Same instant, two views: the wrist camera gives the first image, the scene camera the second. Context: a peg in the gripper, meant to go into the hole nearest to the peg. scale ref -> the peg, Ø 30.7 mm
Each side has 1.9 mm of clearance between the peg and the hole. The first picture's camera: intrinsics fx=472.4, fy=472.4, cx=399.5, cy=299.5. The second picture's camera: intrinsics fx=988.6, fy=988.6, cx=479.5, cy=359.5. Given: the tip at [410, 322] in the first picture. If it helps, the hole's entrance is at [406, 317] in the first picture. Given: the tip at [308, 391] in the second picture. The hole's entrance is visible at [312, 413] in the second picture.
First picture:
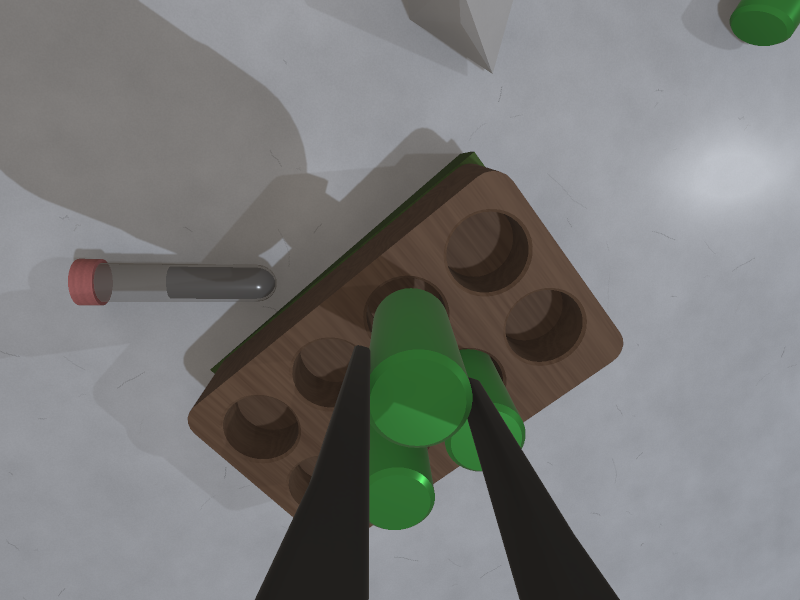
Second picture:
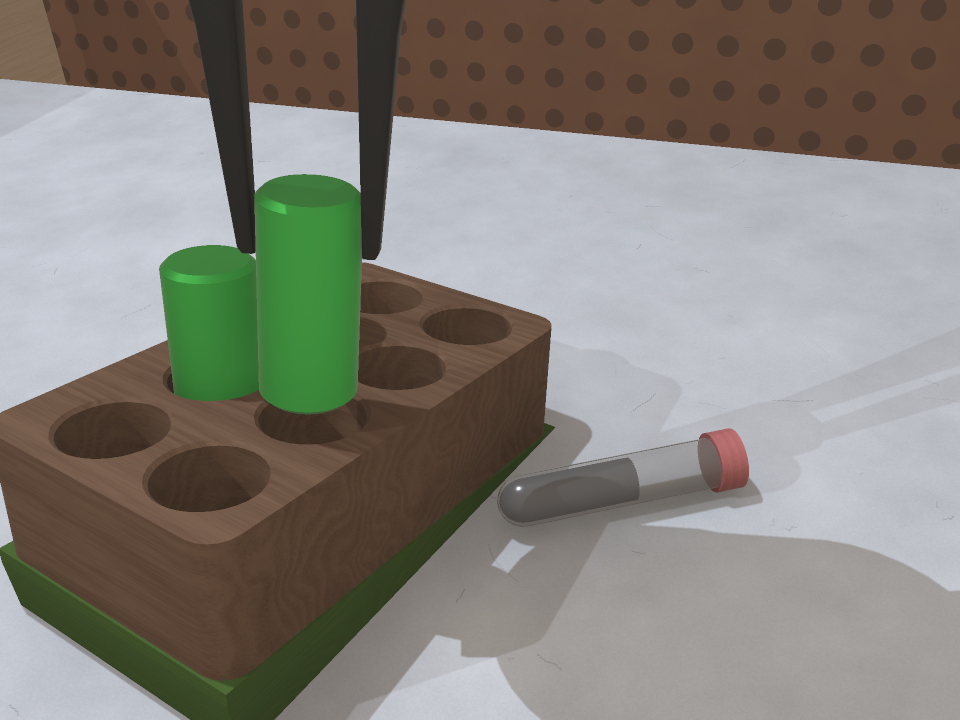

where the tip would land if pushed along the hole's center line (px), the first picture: [409, 315]

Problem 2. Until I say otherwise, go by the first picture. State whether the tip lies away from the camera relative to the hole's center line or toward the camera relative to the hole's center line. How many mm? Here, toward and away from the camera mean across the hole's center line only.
toward, 0.7 mm

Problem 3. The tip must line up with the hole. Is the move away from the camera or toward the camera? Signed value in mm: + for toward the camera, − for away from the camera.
-0.7
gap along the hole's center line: 8.8 mm
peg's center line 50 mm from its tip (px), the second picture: [309, 245]
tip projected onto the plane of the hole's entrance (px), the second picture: [309, 415]

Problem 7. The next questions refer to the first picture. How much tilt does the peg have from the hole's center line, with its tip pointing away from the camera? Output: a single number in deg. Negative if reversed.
3

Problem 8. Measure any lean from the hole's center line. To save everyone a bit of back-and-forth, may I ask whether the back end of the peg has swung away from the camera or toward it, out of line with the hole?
Toward
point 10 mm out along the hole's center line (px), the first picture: [408, 326]
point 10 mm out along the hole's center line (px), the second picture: [311, 386]
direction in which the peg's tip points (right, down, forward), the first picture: [-0.01, -0.29, 0.96]
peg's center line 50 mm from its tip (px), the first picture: [415, 376]
